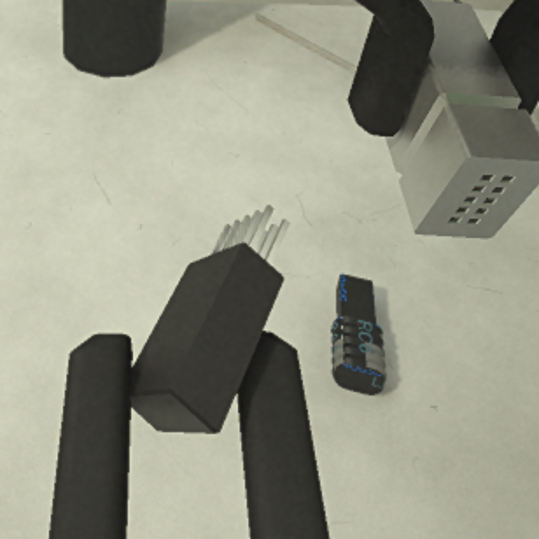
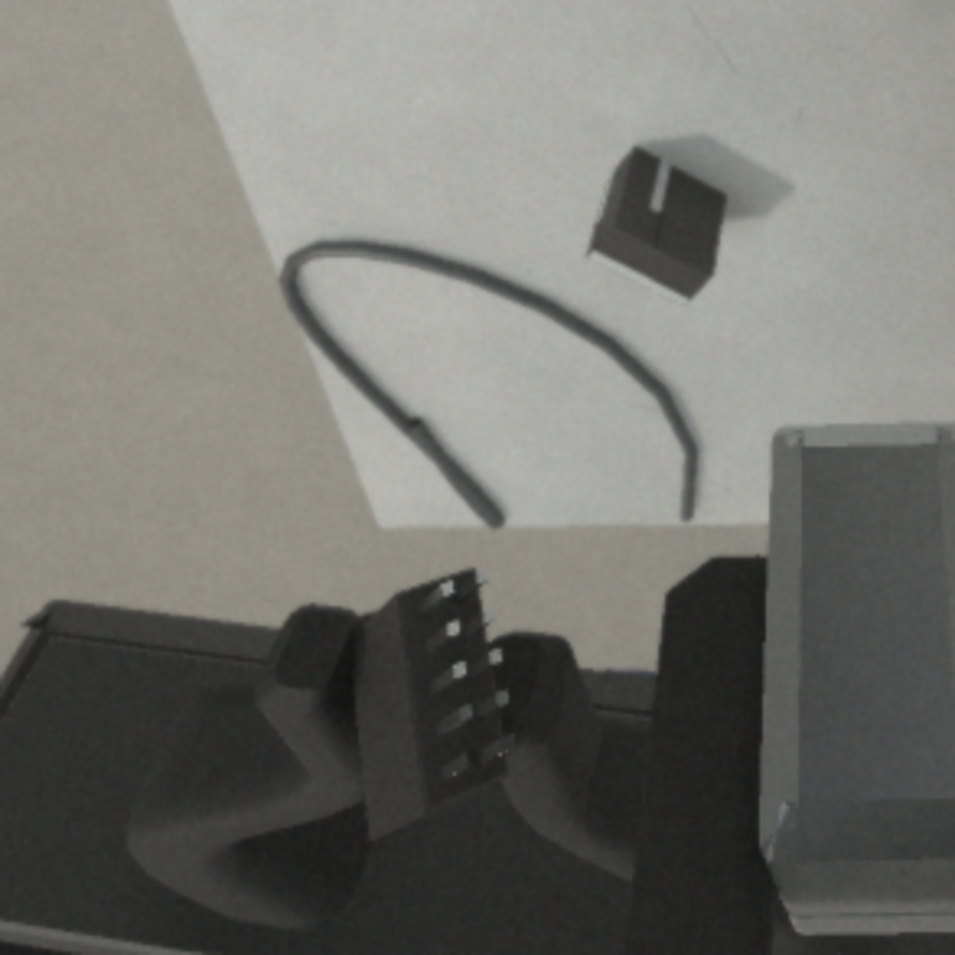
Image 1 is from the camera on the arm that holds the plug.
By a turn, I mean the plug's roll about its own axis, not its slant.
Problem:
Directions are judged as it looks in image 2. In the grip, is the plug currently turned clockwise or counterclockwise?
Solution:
counterclockwise

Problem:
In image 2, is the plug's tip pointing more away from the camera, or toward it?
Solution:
toward
